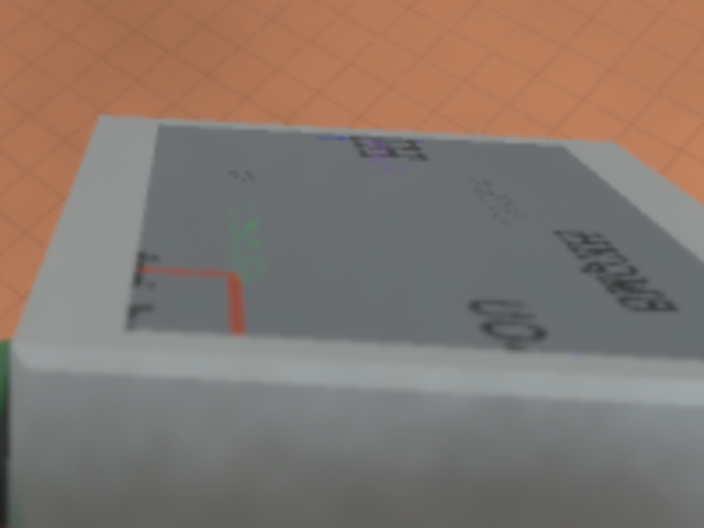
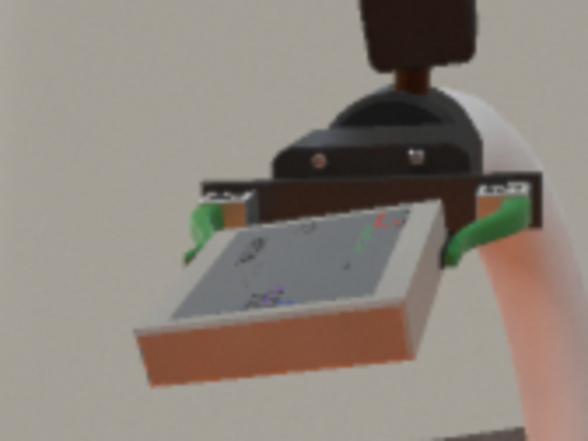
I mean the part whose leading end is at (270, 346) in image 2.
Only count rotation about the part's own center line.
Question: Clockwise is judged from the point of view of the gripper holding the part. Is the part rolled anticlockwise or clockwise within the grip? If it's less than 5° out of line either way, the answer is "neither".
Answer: clockwise

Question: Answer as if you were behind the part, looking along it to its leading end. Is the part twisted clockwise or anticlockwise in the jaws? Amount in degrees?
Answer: clockwise, 7°

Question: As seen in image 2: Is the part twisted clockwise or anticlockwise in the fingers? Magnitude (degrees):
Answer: anticlockwise, 7°
